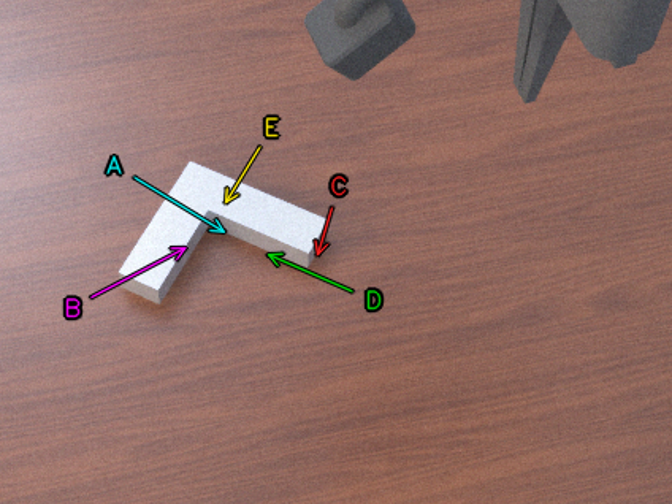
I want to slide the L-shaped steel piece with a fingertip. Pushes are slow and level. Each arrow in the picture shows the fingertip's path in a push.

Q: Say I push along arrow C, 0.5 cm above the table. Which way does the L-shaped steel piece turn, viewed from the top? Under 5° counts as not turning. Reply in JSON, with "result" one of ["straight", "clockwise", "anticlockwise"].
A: {"result": "clockwise"}
